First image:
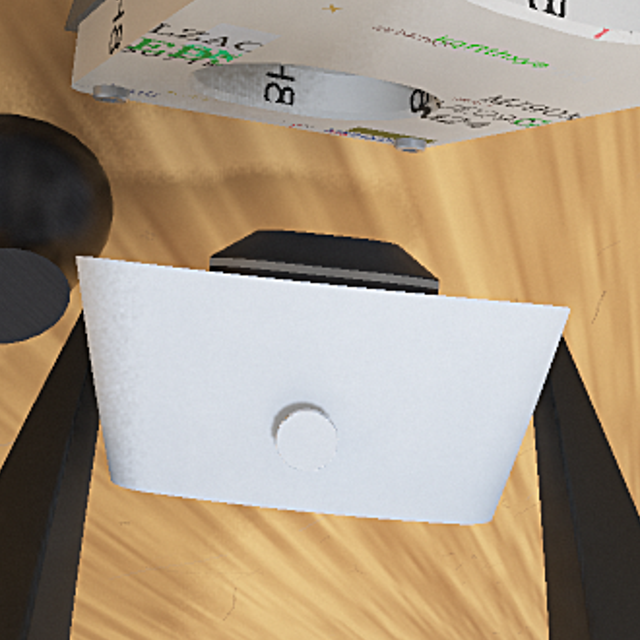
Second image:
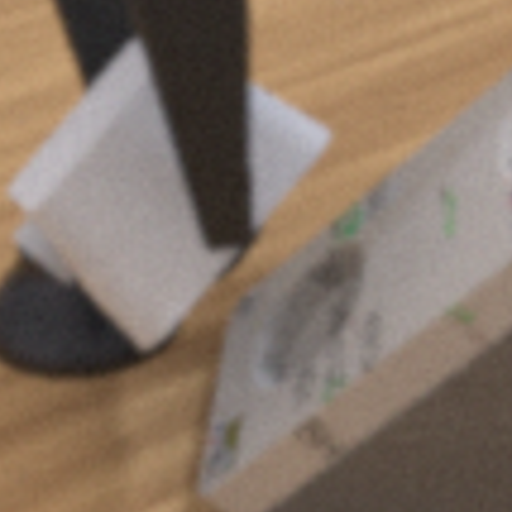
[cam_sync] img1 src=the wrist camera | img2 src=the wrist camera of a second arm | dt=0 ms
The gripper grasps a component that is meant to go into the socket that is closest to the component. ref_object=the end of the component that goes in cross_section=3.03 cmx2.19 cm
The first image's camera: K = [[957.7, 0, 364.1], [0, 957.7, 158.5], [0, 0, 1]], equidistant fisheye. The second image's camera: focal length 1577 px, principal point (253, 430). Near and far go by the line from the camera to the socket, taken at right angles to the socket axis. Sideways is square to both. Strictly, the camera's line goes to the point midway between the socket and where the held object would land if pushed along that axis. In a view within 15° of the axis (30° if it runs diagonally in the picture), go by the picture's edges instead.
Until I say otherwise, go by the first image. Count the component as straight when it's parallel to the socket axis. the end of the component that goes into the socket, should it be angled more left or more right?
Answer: left
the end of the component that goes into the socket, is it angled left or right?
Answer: right
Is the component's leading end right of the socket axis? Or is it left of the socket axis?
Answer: right
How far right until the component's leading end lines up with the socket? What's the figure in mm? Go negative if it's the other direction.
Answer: -3
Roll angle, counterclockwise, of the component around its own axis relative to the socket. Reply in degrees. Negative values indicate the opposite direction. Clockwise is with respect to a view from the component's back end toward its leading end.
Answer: 29.3
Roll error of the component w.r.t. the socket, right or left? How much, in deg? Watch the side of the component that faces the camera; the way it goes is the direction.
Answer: 29.3° left
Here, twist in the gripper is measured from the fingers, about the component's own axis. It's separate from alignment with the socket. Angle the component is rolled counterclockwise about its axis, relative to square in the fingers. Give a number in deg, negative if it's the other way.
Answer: 0.0
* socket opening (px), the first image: (314, 94)
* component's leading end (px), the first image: (328, 238)
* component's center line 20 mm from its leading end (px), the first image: (312, 389)
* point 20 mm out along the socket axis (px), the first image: (304, 243)
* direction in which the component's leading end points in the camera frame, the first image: [0.10, -0.98, 0.16]
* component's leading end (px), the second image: (232, 249)
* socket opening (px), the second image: (308, 313)
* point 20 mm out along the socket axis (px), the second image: (226, 241)
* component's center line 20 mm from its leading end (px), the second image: (144, 171)
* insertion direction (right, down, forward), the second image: [0.71, 0.60, 0.36]
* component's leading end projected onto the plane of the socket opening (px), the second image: (311, 319)
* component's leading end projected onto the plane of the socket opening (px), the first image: (337, 97)
